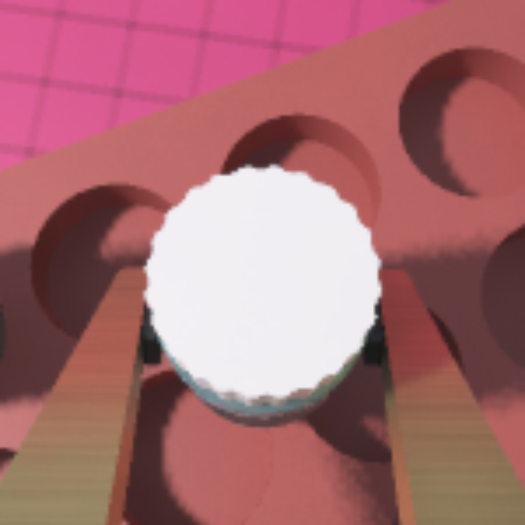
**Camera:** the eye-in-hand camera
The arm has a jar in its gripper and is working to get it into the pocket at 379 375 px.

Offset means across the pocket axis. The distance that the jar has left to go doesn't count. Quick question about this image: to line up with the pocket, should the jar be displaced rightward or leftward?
It should be displaced rightward.
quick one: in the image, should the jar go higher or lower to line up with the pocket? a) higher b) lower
b
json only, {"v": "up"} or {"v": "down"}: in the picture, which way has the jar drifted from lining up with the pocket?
{"v": "up"}
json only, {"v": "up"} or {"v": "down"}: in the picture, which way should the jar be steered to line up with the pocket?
{"v": "down"}
